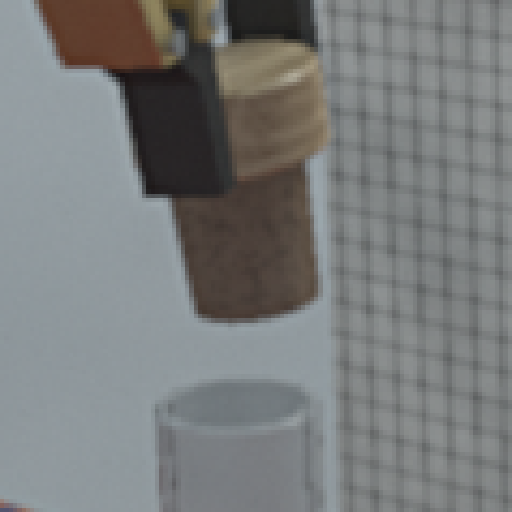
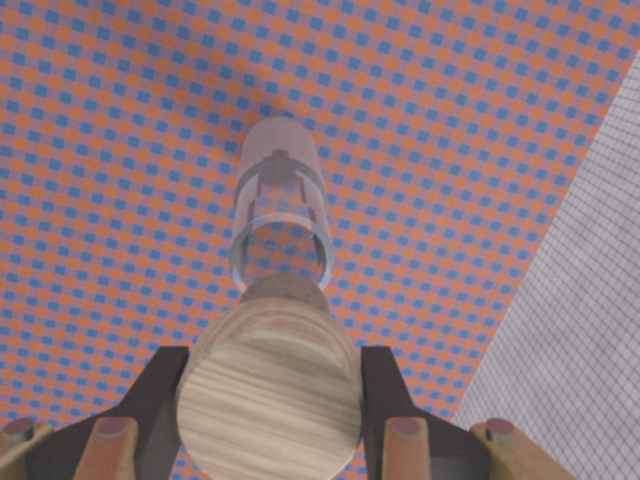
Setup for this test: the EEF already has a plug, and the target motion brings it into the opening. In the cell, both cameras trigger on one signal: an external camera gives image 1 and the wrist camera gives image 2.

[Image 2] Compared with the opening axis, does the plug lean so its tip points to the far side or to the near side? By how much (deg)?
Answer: 5 degrees to the far side
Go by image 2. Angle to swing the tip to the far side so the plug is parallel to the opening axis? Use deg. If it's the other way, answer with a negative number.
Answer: -5
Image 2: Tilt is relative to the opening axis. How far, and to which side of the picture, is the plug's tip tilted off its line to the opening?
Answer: 4° to the right
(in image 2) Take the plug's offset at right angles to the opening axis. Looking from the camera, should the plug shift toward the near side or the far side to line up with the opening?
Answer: Near side
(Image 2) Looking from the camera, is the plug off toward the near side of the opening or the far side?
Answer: Far side
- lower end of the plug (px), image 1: [257, 299]
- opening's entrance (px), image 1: [238, 403]
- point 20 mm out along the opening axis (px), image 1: [233, 305]
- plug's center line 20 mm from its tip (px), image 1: [241, 201]
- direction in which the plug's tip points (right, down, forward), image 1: [0.12, 0.94, 0.32]
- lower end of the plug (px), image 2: [283, 314]
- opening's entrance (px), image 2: [282, 262]
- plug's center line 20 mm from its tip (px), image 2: [278, 352]
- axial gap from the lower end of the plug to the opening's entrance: 22 mm
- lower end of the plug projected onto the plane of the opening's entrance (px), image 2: [282, 278]
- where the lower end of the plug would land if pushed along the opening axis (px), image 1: [262, 405]
